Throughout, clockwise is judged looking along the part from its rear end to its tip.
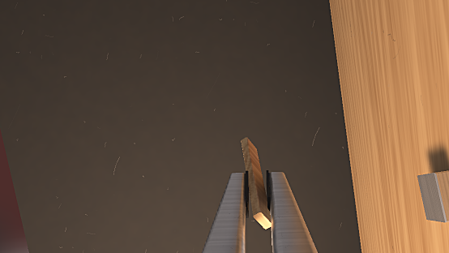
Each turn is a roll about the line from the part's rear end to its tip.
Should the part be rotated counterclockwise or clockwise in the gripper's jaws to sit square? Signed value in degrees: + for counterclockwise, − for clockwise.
-30.6
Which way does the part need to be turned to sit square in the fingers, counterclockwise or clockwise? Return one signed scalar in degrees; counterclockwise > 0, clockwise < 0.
-30.6
